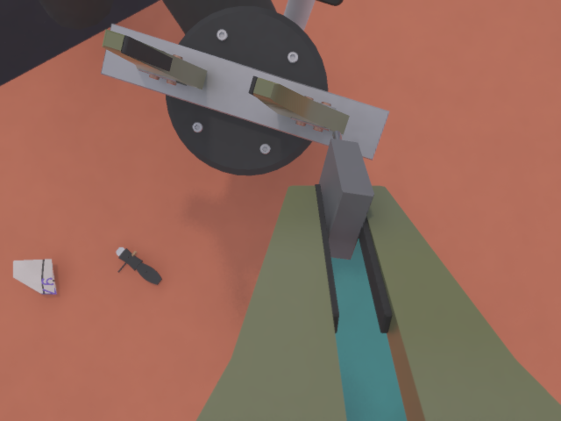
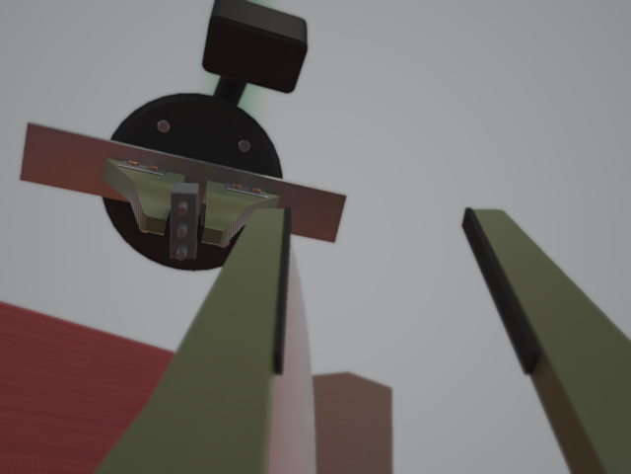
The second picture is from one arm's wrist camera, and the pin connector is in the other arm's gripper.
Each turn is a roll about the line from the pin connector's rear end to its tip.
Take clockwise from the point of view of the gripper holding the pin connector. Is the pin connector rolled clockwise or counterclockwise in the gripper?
clockwise

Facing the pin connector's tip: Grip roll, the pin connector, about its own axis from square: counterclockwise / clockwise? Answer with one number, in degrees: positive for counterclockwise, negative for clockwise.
9.7

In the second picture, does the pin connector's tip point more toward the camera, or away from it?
toward

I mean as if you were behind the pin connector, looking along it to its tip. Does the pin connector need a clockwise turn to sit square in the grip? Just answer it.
no
